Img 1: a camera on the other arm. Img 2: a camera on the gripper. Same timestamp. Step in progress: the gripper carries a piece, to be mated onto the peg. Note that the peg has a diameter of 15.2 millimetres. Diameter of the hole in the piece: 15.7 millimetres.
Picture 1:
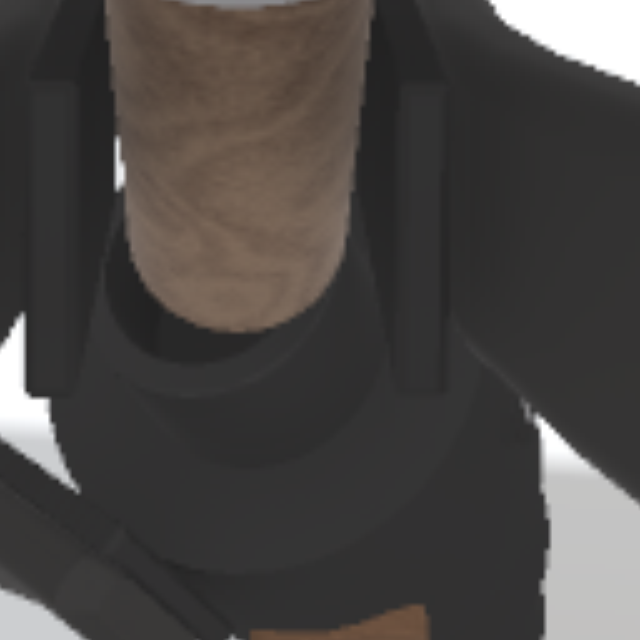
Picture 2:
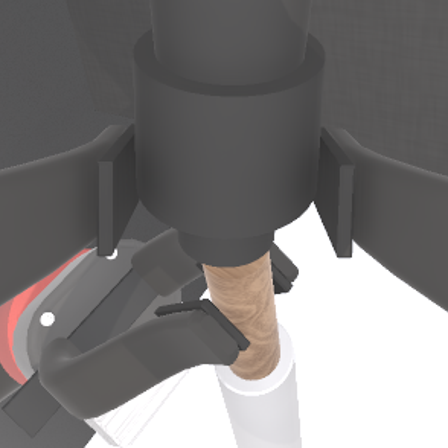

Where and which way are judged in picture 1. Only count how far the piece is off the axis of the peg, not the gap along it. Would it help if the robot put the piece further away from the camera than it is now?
No
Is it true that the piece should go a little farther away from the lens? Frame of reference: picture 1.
No
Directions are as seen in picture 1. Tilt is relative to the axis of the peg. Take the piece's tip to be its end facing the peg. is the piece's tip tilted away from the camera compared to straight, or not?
yes
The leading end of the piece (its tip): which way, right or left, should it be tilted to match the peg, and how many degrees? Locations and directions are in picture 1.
Right, 16.8°
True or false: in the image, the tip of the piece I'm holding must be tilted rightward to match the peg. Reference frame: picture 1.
True
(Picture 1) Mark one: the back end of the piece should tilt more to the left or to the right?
left
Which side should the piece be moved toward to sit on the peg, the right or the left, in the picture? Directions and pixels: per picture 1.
right
